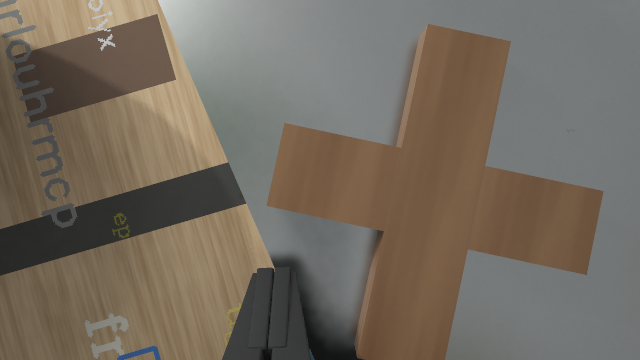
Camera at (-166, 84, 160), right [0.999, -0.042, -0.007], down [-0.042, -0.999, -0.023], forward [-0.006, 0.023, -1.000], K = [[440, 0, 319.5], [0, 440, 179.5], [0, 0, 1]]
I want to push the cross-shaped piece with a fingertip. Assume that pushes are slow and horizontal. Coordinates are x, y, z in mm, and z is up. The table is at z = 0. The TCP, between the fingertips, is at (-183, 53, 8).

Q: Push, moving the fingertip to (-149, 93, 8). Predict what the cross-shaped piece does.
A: It slides, and turns clockwise by about 25° (seen from above).

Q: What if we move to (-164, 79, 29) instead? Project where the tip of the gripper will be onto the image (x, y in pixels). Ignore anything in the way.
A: (331, 208)

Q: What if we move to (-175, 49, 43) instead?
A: (293, 322)
